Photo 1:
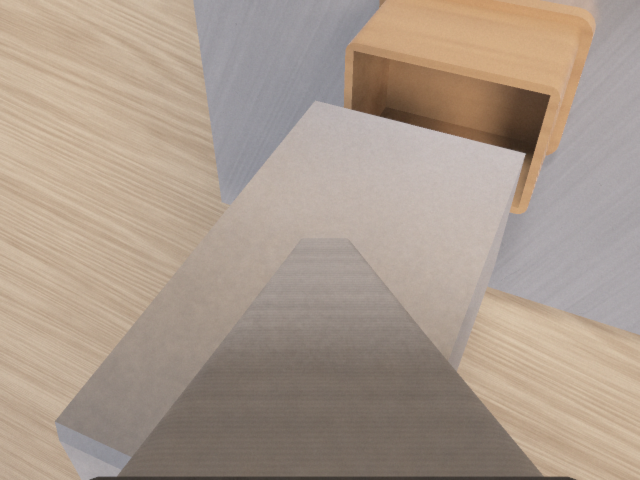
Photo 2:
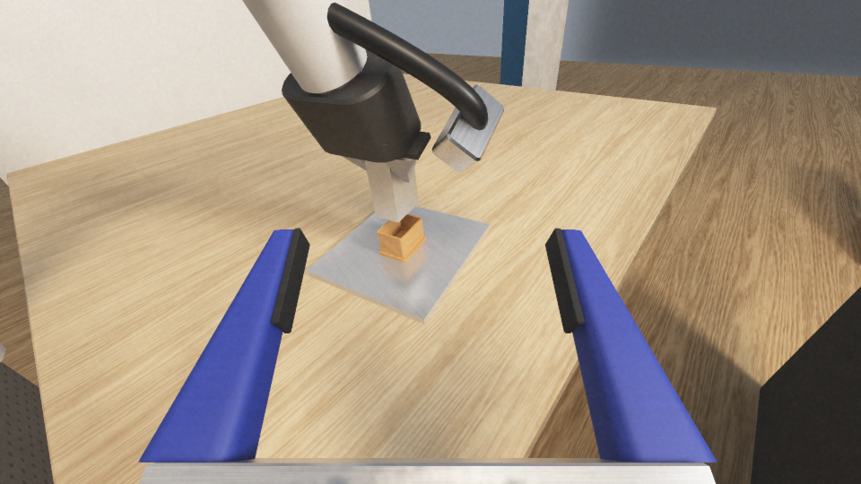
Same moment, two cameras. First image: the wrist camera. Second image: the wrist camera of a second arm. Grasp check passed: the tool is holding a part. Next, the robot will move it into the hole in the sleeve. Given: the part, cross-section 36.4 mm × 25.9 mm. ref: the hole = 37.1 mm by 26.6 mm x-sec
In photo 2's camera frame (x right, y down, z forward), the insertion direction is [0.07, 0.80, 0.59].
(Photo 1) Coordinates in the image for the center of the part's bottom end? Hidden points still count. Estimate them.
(410, 181)

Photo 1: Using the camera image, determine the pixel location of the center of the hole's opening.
(438, 131)

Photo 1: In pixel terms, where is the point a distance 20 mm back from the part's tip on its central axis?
(370, 254)

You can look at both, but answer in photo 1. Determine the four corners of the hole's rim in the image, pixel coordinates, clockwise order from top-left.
(353, 50), (550, 95), (518, 208), (349, 160)

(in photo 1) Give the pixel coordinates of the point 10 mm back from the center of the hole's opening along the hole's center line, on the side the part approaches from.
(422, 160)

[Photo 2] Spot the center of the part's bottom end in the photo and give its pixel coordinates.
(397, 210)

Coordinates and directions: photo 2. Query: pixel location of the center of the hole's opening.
(399, 224)

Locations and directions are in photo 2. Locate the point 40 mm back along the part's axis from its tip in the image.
(392, 173)

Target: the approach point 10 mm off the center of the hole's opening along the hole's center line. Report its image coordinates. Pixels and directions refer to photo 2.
(398, 216)

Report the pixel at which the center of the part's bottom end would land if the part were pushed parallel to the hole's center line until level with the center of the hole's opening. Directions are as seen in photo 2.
(399, 224)

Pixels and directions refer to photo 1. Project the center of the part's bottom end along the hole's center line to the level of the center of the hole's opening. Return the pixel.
(437, 131)
